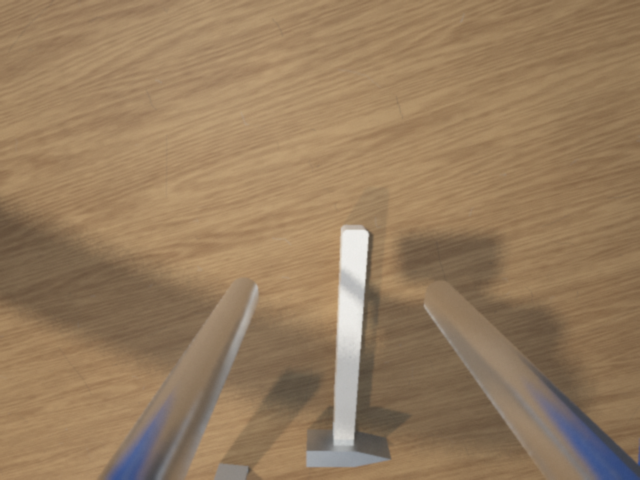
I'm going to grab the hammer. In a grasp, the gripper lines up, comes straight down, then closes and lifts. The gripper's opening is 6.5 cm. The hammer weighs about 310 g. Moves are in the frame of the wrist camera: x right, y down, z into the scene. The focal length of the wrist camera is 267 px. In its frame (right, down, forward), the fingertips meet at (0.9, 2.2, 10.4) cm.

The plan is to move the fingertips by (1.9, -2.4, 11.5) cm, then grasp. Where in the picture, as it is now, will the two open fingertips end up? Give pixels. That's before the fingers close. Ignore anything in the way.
(313, 237) and (392, 238)

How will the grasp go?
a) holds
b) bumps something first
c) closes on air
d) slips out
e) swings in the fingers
e
